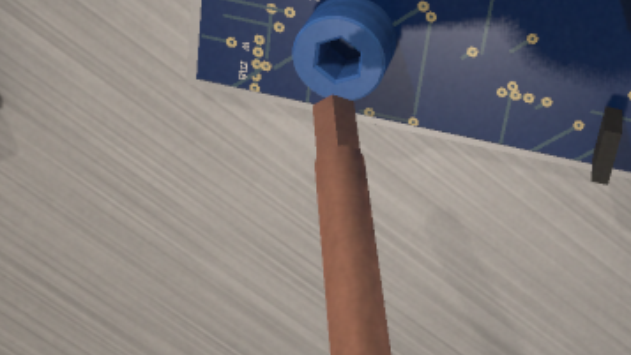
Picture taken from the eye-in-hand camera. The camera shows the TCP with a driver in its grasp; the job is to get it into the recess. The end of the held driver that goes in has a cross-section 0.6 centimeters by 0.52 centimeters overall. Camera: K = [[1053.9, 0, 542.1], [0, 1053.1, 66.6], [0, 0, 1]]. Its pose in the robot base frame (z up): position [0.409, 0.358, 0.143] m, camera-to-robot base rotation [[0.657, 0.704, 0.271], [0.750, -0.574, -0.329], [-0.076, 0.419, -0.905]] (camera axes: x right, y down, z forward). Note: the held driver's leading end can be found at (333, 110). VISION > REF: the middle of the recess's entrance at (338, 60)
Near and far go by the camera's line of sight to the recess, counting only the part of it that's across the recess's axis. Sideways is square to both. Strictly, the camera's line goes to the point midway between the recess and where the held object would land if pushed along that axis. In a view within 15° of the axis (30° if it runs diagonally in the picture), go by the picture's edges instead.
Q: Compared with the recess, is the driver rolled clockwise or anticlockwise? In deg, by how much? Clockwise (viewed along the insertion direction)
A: Anticlockwise, 10°
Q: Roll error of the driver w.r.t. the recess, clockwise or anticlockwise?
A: Anticlockwise
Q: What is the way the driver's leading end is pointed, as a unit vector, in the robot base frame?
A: [-0.37, -0.07, -0.93]
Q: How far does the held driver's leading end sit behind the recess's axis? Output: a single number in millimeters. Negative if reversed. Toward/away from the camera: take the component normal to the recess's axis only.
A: 0.0
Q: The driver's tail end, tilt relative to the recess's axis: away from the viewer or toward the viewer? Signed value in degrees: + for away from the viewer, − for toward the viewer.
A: 3
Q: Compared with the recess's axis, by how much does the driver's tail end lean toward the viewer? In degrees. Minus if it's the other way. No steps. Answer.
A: -3
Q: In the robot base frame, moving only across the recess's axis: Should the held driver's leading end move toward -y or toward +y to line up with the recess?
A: -y
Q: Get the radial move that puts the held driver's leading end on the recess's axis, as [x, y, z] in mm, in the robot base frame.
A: [-2.7, -0.8, 0.0]
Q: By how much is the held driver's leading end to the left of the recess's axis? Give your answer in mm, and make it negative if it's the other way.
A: -2.8
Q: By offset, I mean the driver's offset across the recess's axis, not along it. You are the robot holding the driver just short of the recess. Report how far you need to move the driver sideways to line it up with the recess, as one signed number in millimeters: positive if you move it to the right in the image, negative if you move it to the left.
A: -2.8 mm
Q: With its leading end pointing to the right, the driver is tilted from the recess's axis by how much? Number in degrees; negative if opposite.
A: -22
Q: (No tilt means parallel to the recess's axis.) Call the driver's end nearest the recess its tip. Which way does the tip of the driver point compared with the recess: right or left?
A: Left
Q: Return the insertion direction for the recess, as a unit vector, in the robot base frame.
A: [0.00, 0.00, -1.00]
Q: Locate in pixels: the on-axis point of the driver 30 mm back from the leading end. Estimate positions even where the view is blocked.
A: (353, 292)
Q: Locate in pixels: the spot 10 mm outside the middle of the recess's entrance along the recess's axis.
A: (318, 92)
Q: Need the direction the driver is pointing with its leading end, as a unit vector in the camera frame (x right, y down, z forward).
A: [-0.22, -0.61, 0.76]
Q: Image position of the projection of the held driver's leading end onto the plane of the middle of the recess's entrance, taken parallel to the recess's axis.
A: (356, 70)
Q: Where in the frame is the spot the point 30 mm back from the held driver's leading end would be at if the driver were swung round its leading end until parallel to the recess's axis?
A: (258, 245)
